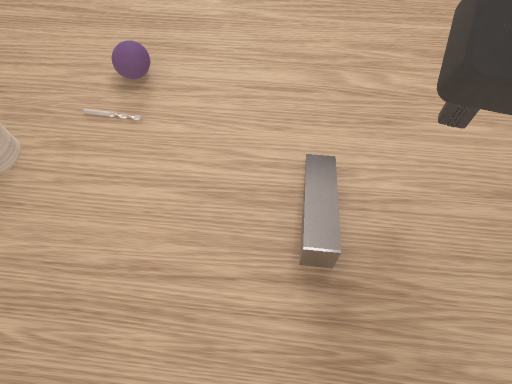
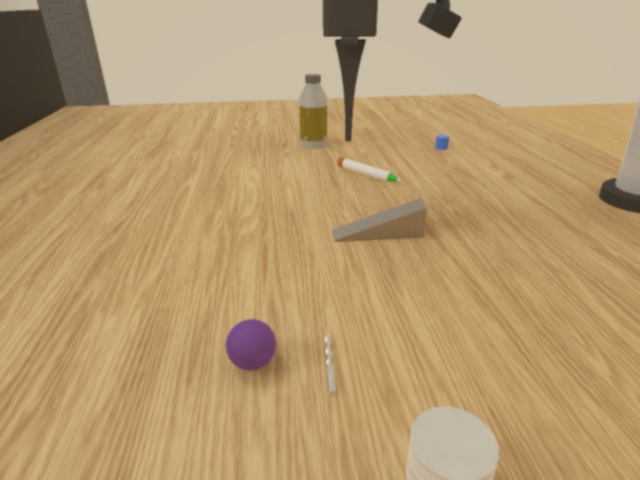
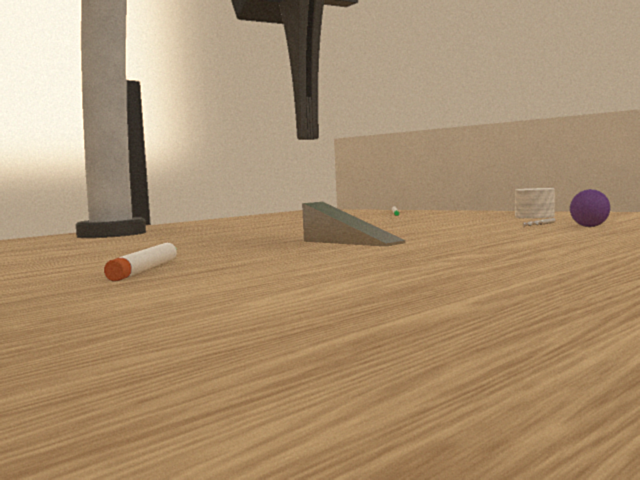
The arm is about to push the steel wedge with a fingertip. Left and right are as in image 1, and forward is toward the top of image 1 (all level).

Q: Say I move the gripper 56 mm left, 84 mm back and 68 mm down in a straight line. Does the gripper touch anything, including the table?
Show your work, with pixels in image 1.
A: Path of the gripper's tip: [450, 122] to [363, 269]
Height above the table: 99 mm to 30 mm
Nothing is in the way.
Answer: No.
